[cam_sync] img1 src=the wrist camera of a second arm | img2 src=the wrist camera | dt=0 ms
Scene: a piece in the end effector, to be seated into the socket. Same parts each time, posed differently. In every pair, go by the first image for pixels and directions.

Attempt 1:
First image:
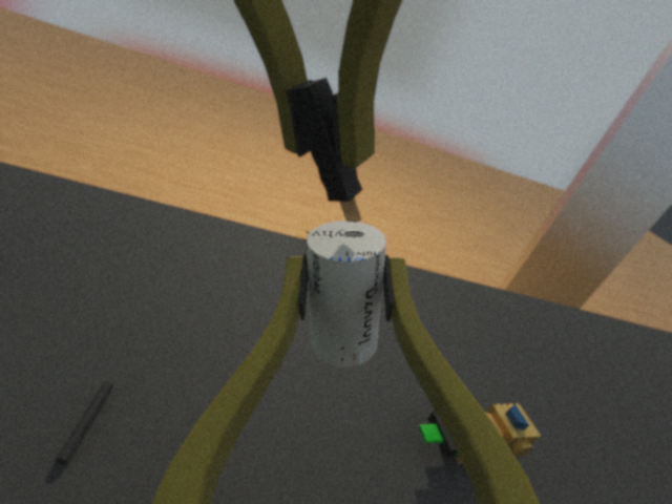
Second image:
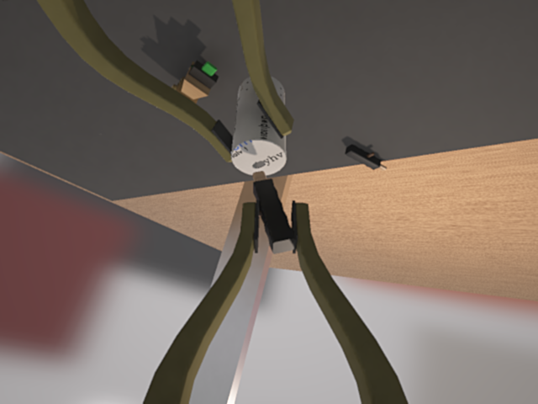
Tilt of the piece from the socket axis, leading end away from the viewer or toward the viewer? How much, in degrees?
0°
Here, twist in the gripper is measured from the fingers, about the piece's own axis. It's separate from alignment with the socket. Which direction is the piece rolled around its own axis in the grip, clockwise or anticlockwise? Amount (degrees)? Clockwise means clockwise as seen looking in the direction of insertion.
clockwise, 1°

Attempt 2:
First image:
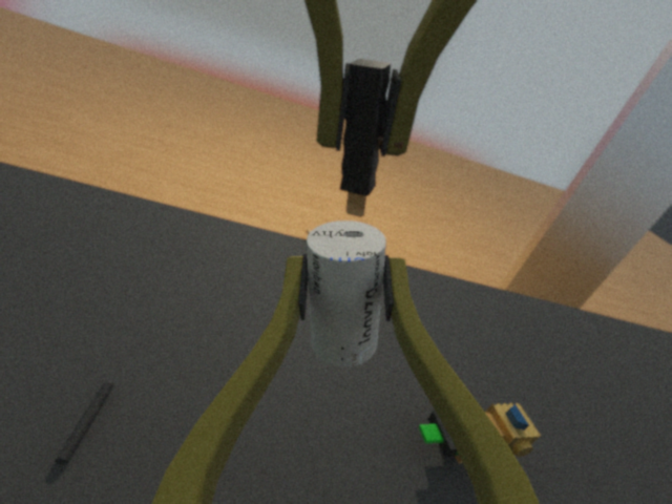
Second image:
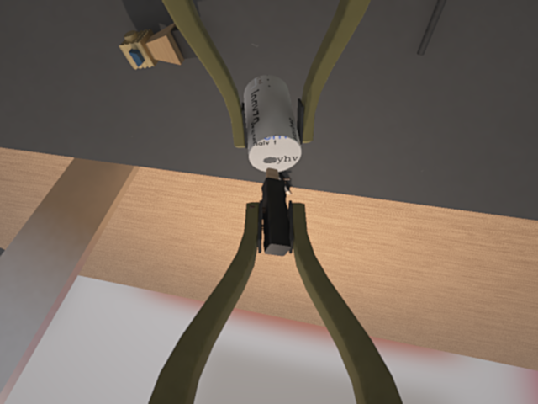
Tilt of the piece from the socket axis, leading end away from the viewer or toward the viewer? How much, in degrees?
away, 5°
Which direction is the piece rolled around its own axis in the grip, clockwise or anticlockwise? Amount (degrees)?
clockwise, 20°

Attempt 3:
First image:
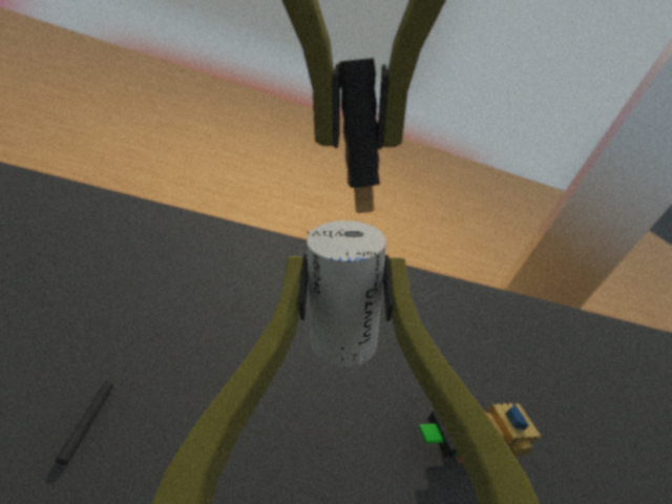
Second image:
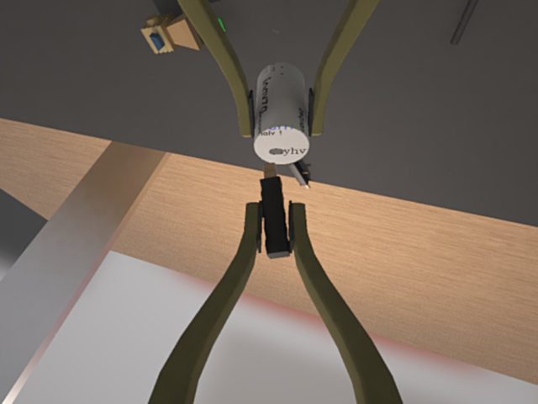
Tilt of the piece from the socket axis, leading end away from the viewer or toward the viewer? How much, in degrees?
toward, 6°
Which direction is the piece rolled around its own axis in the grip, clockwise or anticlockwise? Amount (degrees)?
anticlockwise, 11°

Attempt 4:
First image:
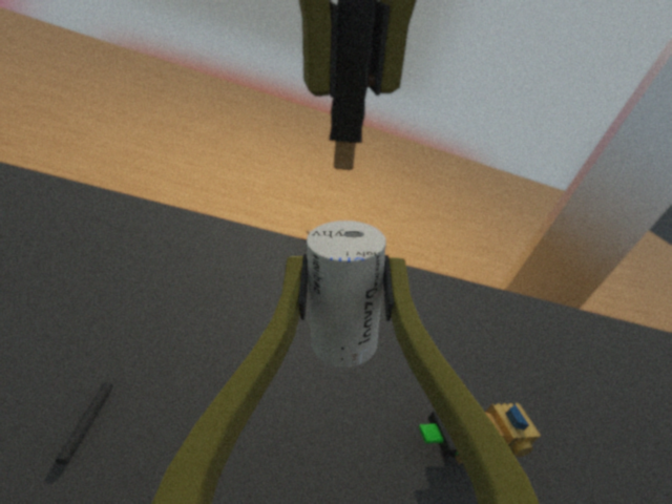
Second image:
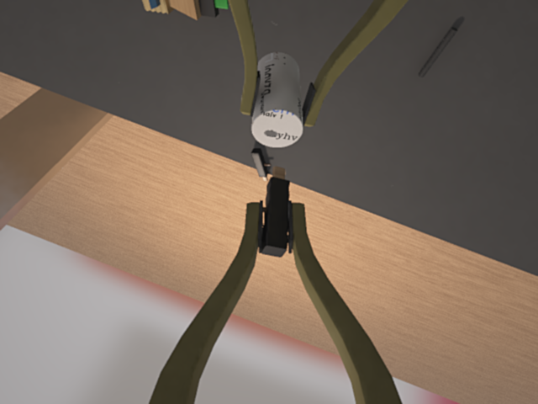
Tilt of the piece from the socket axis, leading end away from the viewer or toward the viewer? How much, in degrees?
away, 2°
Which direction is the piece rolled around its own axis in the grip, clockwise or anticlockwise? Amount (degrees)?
clockwise, 16°

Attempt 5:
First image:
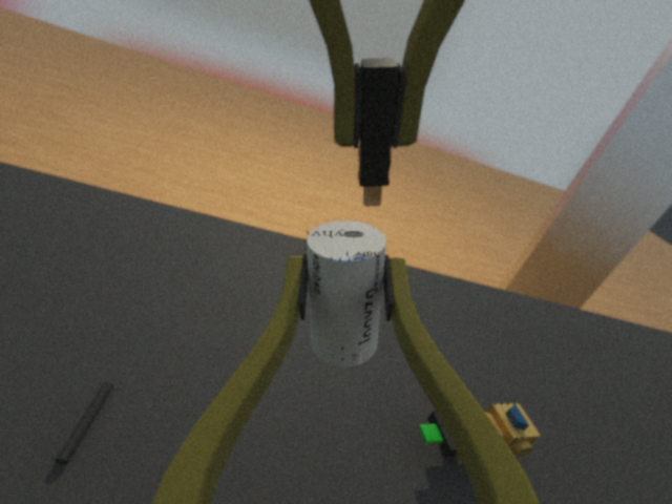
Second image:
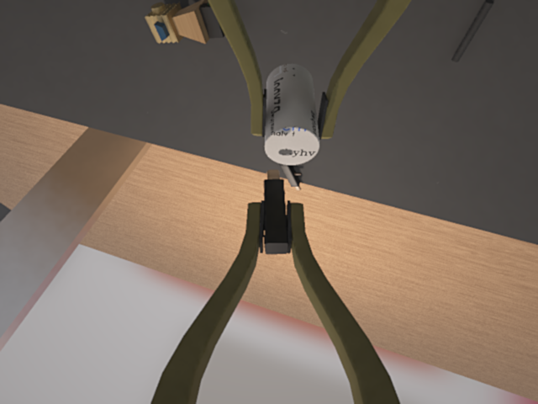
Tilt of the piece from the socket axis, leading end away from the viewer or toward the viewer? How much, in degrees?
away, 9°
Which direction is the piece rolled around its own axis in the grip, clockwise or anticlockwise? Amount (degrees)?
0°
